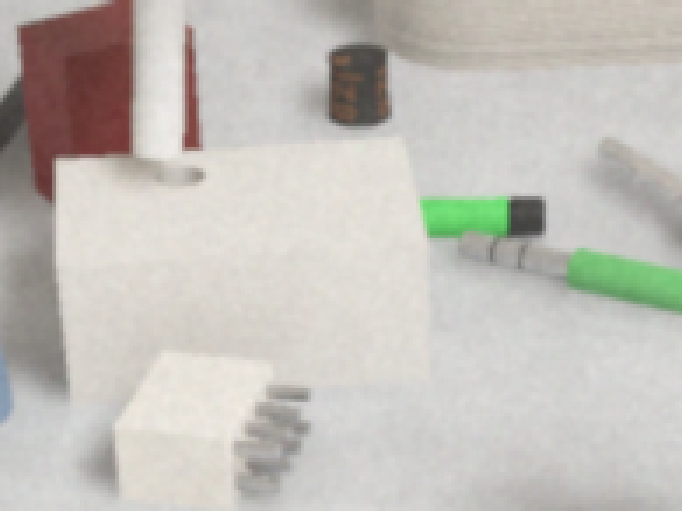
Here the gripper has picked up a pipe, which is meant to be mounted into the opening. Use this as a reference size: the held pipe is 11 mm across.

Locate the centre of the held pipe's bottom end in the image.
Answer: (157, 152)
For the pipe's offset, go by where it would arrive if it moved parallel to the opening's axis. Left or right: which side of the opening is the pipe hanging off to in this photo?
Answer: left
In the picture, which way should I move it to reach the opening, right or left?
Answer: right
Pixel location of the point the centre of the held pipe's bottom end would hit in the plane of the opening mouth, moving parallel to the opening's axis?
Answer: (160, 181)
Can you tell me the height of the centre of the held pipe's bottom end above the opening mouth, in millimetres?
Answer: 7 mm
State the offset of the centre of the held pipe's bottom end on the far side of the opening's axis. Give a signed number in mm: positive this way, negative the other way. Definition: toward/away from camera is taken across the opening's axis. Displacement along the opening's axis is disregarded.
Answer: -2
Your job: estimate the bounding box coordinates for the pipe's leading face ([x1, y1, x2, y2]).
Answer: [133, 147, 182, 158]
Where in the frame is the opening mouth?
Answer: (180, 176)
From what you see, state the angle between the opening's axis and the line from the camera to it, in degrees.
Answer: 65 degrees
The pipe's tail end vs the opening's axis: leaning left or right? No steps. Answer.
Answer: right
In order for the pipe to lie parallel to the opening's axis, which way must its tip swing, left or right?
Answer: right
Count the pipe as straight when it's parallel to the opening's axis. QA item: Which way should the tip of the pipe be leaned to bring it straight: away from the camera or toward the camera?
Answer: The tip should be leaned 11° away from the camera.
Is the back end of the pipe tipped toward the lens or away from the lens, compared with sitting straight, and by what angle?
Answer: Away from the lens, 11°
